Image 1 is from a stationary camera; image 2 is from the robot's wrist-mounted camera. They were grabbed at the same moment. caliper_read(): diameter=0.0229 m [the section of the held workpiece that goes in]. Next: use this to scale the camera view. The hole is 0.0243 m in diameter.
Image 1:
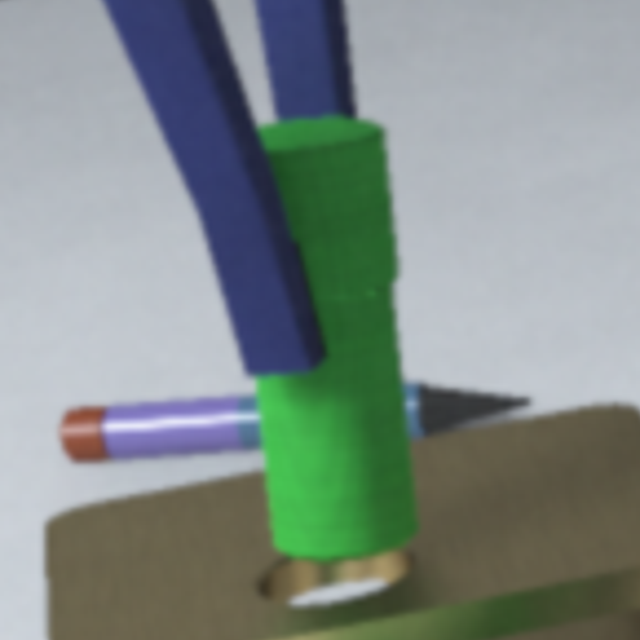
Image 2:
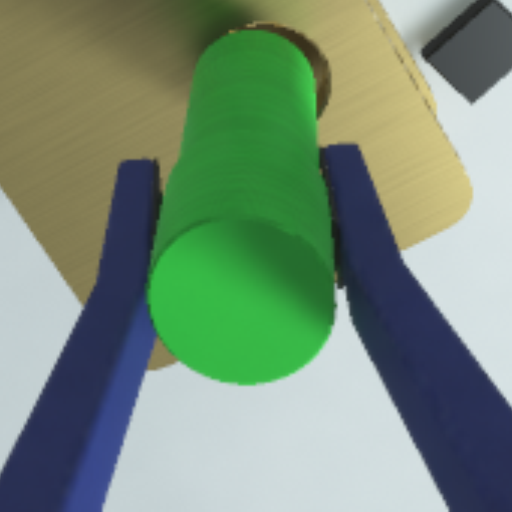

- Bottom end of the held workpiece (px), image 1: (347, 542)
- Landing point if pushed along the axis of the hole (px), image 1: (352, 565)
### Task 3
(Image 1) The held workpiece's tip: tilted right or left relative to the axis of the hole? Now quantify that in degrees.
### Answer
5° left
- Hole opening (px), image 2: (265, 84)
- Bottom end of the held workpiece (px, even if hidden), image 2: (253, 84)
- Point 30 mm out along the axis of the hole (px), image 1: (299, 396)
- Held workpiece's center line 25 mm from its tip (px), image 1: (331, 392)
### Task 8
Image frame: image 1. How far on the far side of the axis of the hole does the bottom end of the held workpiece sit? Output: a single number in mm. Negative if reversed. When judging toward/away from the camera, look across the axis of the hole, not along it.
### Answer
+1
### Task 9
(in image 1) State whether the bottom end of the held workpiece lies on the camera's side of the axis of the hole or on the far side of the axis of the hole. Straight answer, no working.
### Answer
Far side
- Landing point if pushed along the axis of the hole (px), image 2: (252, 74)
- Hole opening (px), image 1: (334, 571)
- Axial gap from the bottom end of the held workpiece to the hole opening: 4 mm
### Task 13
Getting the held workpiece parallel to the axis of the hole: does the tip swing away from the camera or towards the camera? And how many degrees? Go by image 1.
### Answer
3° away
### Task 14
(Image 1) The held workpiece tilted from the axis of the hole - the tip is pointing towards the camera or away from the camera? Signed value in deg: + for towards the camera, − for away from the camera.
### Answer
+3
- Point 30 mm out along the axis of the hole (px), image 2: (277, 169)
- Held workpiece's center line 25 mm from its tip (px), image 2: (249, 149)
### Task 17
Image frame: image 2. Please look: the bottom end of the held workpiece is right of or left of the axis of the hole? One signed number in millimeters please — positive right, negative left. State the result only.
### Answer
-2
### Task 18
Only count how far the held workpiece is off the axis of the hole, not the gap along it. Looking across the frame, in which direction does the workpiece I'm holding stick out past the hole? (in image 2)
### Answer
To the left.
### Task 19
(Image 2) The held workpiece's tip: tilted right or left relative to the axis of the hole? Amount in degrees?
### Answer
5° right
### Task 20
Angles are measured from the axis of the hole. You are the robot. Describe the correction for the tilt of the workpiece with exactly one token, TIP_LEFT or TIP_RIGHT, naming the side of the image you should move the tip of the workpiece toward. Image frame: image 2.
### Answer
TIP_LEFT
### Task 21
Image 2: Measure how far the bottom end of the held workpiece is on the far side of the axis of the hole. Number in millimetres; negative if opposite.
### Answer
-2
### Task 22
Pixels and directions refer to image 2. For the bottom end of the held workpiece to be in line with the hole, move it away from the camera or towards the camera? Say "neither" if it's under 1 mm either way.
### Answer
Away
